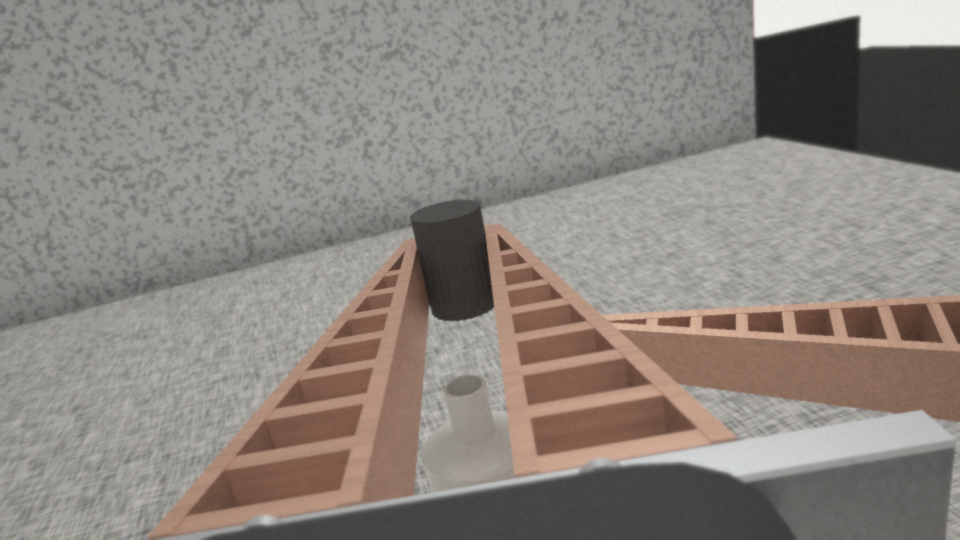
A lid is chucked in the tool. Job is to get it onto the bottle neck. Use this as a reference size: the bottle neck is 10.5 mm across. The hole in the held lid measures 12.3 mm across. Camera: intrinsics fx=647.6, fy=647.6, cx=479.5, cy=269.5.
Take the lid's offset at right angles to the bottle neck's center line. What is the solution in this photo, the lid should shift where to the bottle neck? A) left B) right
A

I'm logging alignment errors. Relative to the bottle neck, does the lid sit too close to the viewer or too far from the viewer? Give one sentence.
It sits too far from the viewer.

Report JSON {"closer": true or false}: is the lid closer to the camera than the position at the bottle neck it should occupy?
{"closer": false}
